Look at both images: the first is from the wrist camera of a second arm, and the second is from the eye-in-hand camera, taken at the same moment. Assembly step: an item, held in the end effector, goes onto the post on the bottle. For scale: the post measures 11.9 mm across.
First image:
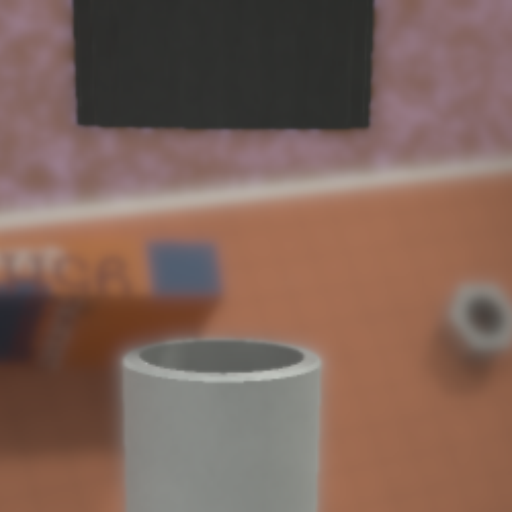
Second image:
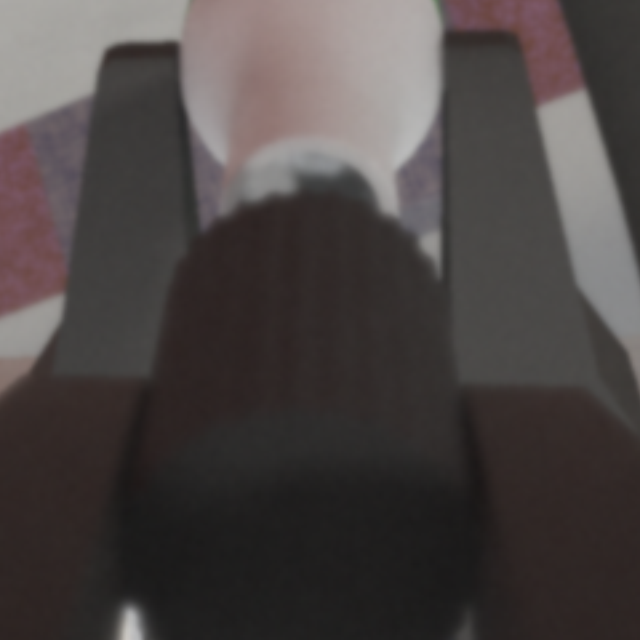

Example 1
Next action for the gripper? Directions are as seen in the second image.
It's lined up and straight, so slide it straight on.
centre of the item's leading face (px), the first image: (223, 127)
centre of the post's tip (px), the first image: (222, 355)
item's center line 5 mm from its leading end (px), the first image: (223, 31)
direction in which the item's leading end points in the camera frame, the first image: [-0.01, 0.95, 0.31]
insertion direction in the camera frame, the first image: [-0.01, 0.95, 0.31]
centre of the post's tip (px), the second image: (308, 219)
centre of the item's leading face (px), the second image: (306, 316)
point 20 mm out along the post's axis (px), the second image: (304, 381)
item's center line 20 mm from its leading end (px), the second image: (301, 530)
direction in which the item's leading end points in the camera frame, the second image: [-0.01, -0.37, 0.93]
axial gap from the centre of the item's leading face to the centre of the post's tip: 12.9 mm
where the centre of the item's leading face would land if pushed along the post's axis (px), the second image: (309, 219)
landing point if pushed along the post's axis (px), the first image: (222, 355)
